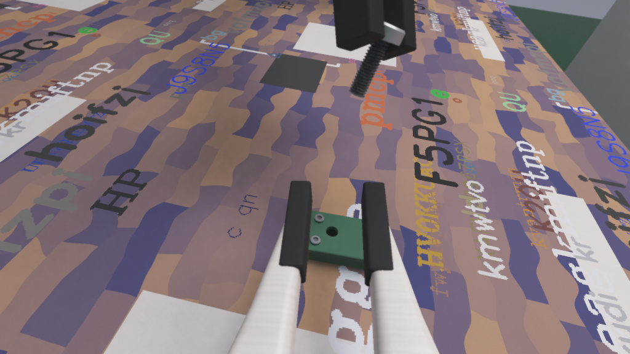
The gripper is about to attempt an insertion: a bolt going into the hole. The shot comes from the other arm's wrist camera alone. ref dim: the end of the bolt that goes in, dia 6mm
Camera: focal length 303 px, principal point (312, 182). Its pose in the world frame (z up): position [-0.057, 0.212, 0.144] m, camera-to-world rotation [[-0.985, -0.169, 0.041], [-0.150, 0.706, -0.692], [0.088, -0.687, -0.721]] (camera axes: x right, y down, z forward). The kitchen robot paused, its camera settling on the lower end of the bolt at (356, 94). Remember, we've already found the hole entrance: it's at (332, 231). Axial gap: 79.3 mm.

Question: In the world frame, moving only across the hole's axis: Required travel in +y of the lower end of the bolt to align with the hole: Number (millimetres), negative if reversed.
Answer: 0

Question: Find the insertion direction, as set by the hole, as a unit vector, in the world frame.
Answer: [0.00, 0.00, -1.00]

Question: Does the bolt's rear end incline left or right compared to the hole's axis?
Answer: Right

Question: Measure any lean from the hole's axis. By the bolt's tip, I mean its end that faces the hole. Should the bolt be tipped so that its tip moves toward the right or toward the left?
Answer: Its tip should move toward the right.

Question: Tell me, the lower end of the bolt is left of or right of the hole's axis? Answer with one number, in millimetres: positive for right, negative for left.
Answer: -3

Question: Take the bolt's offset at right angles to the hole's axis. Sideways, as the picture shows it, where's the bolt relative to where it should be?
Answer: Too far left

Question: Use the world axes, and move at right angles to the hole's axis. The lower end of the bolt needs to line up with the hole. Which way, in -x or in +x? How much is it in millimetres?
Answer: 3 mm -x

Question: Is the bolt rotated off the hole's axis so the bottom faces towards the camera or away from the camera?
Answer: Towards

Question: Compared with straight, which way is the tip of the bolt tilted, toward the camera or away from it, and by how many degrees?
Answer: Toward the camera, 16°

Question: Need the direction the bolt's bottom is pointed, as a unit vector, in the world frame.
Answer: [0.24, 0.26, -0.94]

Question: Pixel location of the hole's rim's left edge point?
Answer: (326, 230)

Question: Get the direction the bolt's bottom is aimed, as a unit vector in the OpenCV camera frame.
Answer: [-0.36, 0.79, 0.50]

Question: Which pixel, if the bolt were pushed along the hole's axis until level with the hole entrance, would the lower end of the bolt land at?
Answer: (327, 229)

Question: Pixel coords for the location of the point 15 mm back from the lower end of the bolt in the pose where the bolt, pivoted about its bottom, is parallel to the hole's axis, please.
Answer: (365, 49)

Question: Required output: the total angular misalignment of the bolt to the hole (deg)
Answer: 21
